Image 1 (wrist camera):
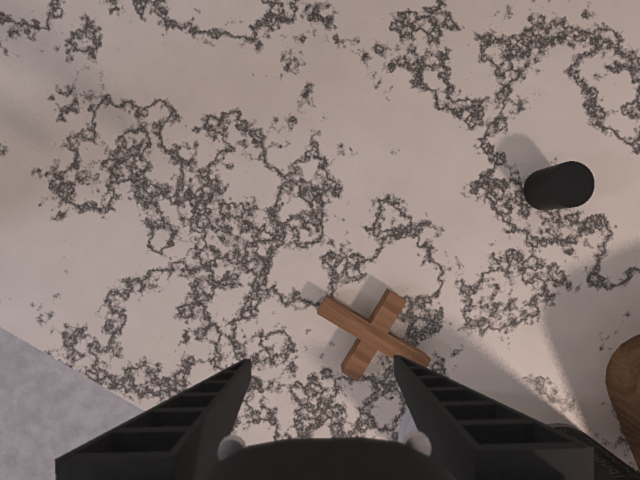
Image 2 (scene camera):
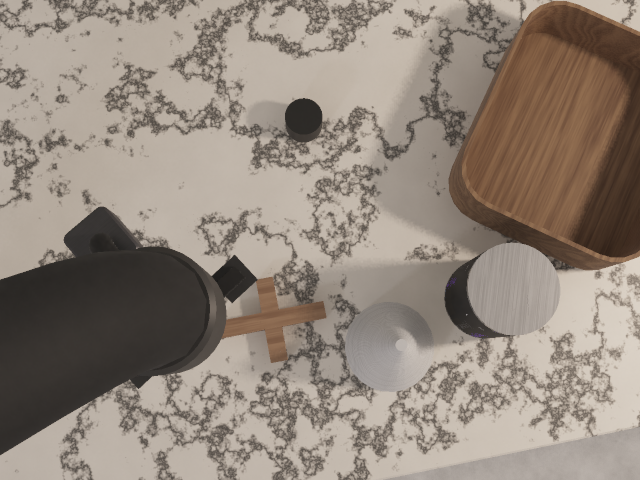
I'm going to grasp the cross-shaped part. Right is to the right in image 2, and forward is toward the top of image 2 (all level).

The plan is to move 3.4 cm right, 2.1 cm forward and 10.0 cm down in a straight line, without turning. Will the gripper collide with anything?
No.
